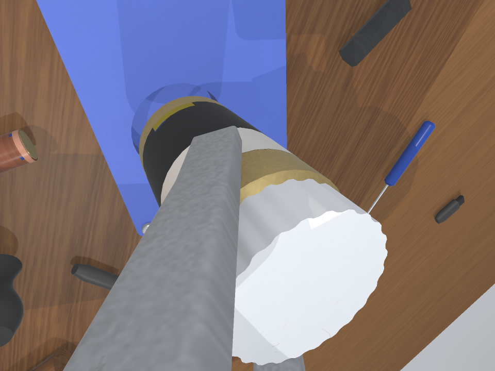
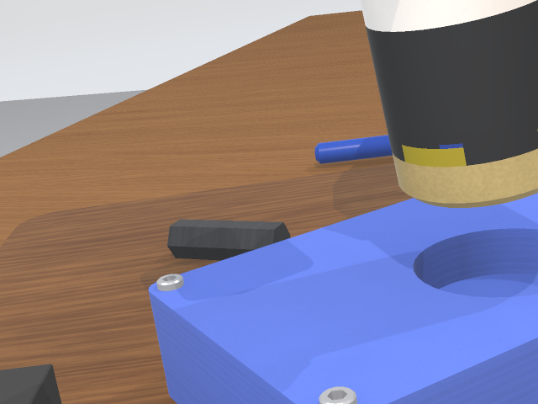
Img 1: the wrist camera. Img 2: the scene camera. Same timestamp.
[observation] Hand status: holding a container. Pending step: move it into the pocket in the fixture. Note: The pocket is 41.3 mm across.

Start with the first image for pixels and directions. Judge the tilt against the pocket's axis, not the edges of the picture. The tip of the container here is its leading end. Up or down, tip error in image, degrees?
Down 7°

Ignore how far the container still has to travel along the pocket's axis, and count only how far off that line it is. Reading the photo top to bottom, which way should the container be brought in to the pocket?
Toward the bottom

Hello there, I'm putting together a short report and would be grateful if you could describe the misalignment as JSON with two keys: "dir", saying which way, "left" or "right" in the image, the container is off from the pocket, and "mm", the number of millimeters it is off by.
{"dir": "left", "mm": 2.1}

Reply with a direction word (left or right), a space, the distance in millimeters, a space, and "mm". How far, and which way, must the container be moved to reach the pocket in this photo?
right 2.1 mm

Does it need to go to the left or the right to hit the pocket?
right
